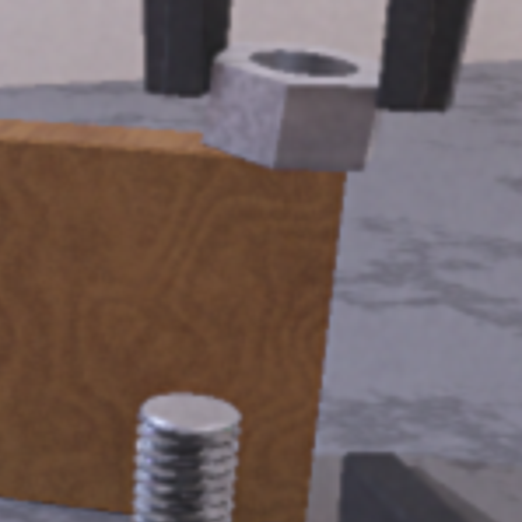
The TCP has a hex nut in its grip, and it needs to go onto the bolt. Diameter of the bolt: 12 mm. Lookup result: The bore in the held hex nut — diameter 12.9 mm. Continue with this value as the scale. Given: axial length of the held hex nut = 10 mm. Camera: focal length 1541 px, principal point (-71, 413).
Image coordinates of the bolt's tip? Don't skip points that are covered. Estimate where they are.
(190, 410)
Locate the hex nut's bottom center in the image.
(289, 146)
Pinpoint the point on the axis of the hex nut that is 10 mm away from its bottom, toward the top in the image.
(303, 64)
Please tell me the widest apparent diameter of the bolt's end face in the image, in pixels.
99 px
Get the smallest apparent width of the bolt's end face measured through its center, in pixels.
33 px
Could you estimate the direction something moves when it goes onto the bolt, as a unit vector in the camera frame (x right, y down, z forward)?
[-0.02, 0.94, 0.35]
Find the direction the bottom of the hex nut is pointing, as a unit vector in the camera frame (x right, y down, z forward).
[-0.06, 0.89, 0.45]
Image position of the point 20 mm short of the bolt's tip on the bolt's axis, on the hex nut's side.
(204, 243)
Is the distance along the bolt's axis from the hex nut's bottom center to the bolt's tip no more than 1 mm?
No
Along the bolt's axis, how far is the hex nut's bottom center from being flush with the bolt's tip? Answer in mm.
28 mm
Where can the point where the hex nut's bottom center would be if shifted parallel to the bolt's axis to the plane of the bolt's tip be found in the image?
(266, 366)
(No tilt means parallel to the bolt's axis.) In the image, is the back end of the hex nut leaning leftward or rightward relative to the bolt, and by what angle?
Rightward, 4°
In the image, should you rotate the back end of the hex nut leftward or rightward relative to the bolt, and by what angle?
Leftward, 4°
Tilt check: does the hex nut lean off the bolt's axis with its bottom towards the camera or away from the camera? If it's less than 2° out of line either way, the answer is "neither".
Away
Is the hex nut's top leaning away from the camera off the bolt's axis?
No
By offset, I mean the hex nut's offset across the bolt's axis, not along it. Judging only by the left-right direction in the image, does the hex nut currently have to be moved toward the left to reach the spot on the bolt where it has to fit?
Yes
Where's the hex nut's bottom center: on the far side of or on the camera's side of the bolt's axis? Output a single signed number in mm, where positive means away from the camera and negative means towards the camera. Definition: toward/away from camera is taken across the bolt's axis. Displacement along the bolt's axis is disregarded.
19
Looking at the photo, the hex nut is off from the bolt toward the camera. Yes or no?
No
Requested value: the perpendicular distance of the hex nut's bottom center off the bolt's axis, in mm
21 mm
